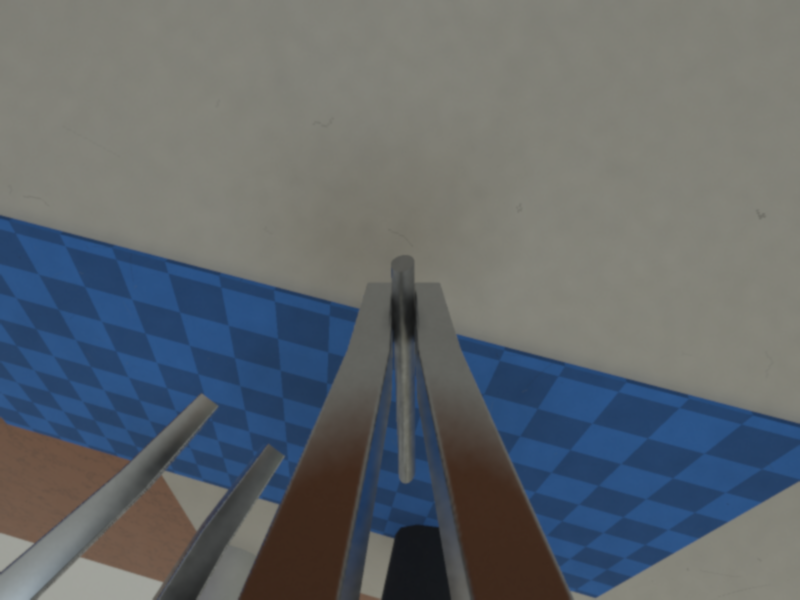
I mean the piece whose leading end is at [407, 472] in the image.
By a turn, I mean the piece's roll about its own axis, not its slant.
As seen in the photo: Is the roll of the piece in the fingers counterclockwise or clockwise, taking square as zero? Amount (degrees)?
clockwise, 12.8 degrees
